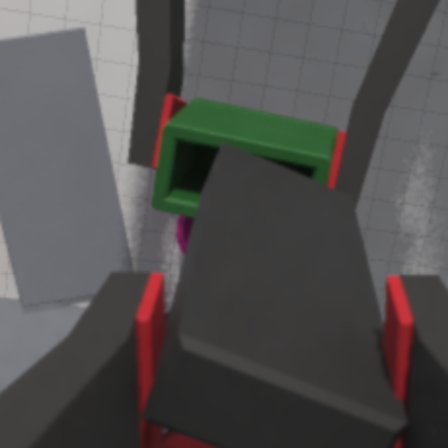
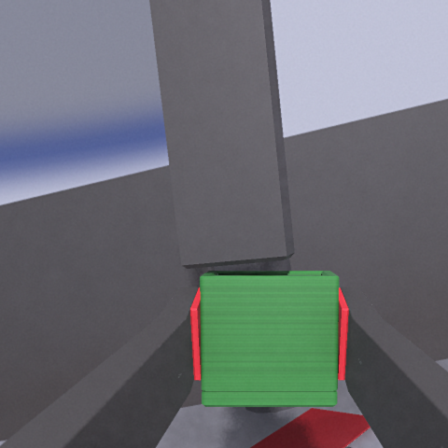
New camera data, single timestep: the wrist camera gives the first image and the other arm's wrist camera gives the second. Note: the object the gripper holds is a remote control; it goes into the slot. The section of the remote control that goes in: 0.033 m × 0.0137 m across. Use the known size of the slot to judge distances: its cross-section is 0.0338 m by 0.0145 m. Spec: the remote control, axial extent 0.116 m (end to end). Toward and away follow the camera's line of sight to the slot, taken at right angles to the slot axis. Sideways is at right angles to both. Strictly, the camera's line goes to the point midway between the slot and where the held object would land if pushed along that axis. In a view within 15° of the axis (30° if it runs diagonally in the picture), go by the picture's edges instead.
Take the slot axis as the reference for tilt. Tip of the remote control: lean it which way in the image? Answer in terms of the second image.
Left
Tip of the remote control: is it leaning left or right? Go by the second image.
Right.
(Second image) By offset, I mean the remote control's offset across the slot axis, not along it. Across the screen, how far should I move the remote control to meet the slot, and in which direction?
9.4 mm to the right
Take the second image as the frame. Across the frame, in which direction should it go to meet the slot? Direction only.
right
